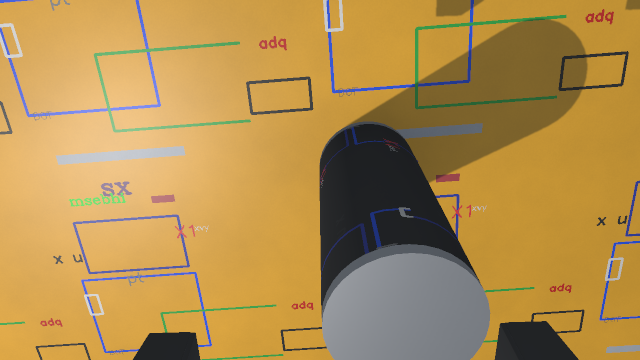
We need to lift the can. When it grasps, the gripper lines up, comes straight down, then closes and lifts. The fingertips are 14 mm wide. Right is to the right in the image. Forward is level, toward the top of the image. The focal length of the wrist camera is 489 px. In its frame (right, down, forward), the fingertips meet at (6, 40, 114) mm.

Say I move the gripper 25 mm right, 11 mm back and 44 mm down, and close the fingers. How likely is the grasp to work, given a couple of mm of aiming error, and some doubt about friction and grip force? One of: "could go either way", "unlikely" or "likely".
likely
